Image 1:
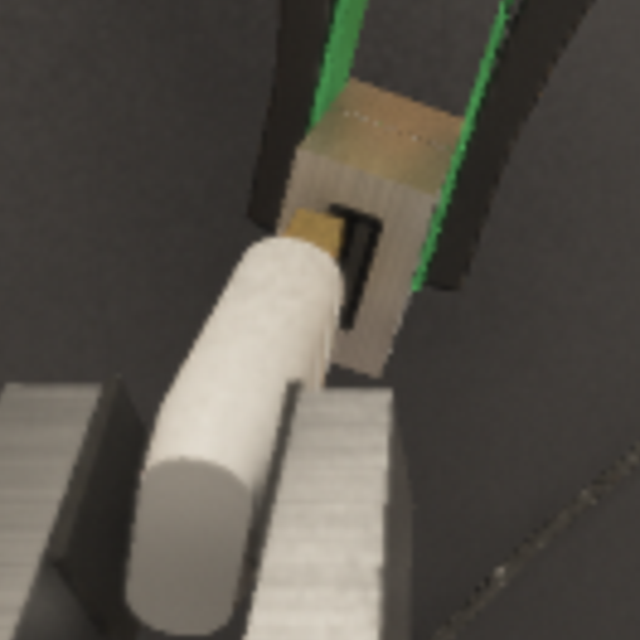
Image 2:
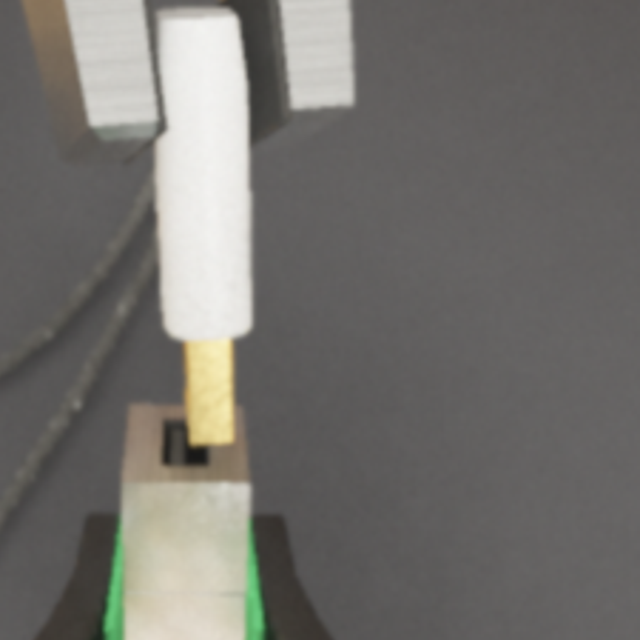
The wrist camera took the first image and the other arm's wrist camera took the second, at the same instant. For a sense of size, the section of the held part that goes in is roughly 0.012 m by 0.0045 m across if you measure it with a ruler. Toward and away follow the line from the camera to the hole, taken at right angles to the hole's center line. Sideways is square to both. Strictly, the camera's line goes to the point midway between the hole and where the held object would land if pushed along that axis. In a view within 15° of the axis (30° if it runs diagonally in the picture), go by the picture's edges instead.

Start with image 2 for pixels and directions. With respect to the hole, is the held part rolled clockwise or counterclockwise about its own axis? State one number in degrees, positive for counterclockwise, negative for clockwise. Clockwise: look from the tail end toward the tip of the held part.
3

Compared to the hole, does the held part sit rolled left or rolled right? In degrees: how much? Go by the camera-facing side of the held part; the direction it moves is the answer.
3° right

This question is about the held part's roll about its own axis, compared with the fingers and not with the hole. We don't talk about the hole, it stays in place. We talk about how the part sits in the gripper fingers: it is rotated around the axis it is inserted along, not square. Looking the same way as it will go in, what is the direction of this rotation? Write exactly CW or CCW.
CW

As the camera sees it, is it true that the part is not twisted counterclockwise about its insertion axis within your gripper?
Yes

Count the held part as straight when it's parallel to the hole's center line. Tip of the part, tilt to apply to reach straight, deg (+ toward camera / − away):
-3°

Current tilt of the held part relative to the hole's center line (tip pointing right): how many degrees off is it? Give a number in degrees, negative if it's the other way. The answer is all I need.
3
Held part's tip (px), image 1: x=310, y=268
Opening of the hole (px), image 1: x=341, y=268
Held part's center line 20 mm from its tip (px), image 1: x=260, y=383
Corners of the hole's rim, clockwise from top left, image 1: x=329, y=200, x=385, y=219, x=351, y=333, x=298, y=316
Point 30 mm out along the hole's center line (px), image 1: x=254, y=433
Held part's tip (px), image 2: x=208, y=424
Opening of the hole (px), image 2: x=185, y=441
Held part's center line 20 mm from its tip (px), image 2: x=202, y=236
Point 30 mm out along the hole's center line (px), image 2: x=187, y=156
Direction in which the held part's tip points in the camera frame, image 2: [0.04, 0.88, 0.48]
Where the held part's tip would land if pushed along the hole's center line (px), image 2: x=208, y=442
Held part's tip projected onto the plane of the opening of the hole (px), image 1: x=315, y=259

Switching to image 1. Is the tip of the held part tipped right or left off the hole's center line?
Left

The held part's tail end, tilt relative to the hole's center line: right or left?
Right
